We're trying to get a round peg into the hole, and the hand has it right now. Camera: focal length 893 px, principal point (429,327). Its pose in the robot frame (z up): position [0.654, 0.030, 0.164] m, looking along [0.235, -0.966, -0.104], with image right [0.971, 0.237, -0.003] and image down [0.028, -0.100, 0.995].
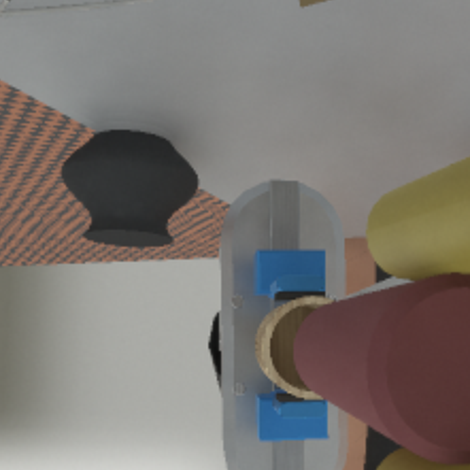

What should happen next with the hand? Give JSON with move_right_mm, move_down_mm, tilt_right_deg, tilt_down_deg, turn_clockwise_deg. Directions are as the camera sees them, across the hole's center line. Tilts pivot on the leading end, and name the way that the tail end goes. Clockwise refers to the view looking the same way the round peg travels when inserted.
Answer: {"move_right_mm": -0.4, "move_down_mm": 0.0, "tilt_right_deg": 0, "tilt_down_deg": 0, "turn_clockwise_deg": 0}
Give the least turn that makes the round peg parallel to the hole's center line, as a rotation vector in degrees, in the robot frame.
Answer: [0, 0, 0]
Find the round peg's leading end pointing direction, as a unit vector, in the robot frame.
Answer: [0.00, -1.00, -0.09]
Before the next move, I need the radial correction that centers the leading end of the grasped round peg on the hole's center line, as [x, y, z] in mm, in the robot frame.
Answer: [-0.4, 0.0, 0.0]
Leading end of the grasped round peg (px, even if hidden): (342,351)
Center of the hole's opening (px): (314,347)
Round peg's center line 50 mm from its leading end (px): (381,356)
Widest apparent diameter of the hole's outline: 89 px
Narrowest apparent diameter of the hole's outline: 88 px
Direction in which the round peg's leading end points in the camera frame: [-0.23, 0.01, 0.97]
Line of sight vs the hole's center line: 6.4°
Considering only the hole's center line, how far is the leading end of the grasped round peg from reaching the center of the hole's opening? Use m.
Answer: Hard to tell from nearly end-on: roughly 0.0360 to 0.0640 m. A side view would settle it.
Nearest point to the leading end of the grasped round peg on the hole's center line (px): (341,351)
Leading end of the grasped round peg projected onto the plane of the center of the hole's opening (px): (315,347)
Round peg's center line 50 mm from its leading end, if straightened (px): (381,356)
